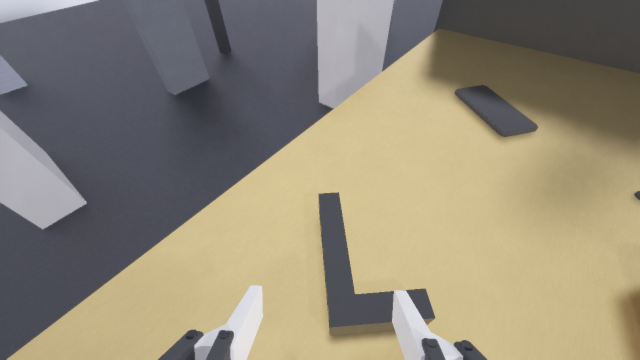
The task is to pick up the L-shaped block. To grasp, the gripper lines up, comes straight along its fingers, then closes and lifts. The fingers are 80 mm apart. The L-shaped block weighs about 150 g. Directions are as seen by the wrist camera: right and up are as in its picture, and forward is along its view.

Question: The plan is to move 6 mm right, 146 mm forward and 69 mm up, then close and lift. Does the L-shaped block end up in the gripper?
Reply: No.
